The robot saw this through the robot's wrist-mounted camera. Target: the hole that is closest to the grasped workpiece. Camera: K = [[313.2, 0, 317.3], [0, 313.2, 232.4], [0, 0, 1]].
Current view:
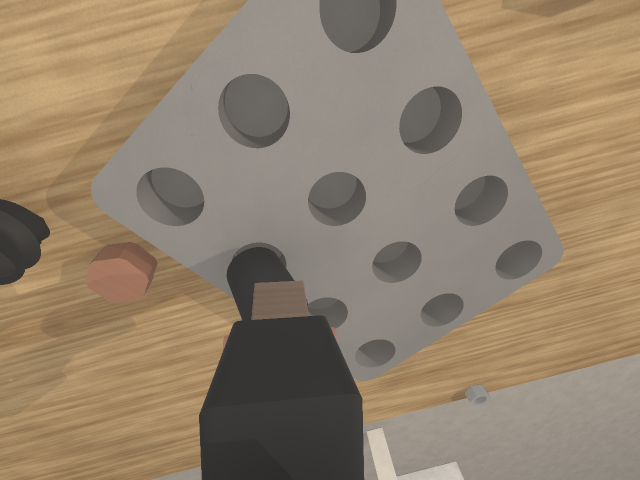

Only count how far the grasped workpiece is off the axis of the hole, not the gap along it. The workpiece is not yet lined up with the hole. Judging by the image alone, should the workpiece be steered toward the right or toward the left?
Toward the right
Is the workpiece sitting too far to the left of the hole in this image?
Yes
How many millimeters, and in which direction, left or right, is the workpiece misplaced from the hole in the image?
2.1 mm, left
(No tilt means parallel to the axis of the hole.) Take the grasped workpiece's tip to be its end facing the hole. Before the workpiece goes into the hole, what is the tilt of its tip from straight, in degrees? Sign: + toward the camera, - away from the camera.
-5°
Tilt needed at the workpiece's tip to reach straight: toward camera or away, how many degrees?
Toward, 5°
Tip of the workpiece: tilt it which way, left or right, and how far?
18° to the right
